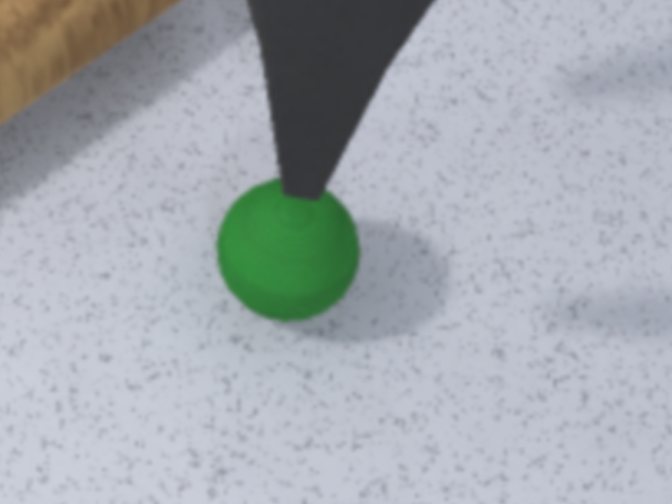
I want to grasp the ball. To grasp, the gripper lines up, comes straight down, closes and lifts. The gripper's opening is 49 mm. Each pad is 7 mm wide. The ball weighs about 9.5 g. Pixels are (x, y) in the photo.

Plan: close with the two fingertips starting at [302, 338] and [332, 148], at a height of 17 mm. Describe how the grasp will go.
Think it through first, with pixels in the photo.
Way in: clear.
The fingers overlap it by 14 mm from their tips.
Width at the pads: 29 mm
Once gripped, the pads press on it about 20° from head-on.
Weight: about 9.5 g
Center of mass: [287, 249], 6 mm horizontally from the middle of where it's gripped
The pads can hold that.
Answer: It's held firmly, and lifts cleanly.
